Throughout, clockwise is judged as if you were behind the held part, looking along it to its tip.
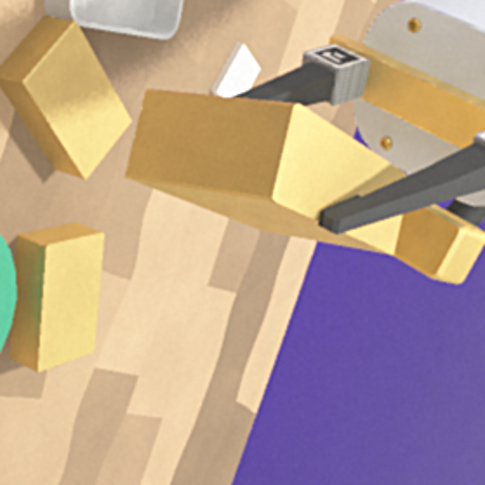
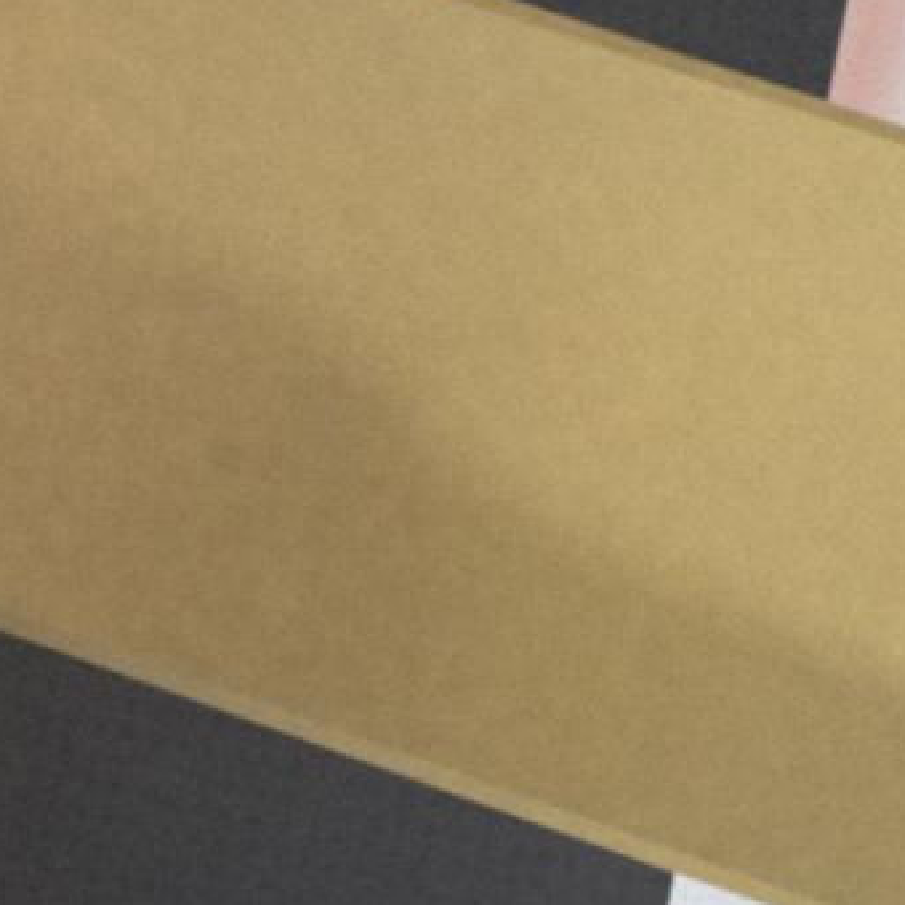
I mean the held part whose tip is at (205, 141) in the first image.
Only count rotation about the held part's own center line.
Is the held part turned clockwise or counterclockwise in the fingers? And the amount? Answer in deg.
19.0 degrees clockwise
